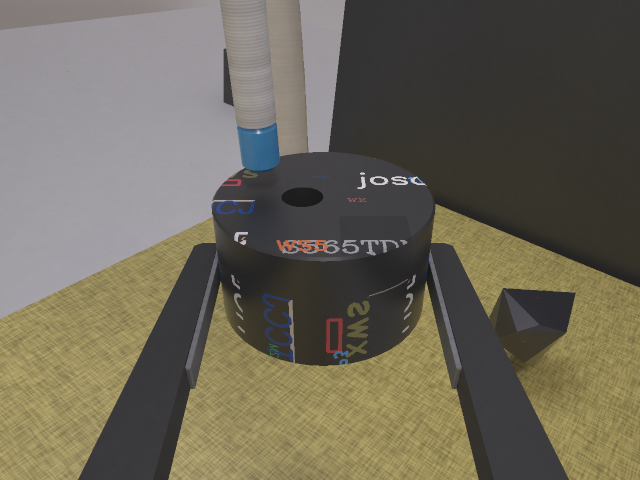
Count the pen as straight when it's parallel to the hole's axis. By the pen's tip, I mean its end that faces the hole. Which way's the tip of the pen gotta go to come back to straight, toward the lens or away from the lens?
Toward
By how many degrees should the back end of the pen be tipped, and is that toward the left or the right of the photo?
2°, toward the right.
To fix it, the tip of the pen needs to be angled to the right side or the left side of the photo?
It needs to be angled to the left side.
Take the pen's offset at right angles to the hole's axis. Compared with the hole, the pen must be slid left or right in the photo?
Right
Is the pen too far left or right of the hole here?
left
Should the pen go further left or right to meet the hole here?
right
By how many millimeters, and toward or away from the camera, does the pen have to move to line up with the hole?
6.1 mm toward the camera.
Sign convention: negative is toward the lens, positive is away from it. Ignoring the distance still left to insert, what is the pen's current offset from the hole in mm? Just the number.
6.1
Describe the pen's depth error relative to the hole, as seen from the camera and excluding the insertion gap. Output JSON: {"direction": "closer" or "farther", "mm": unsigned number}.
{"direction": "farther", "mm": 6.1}
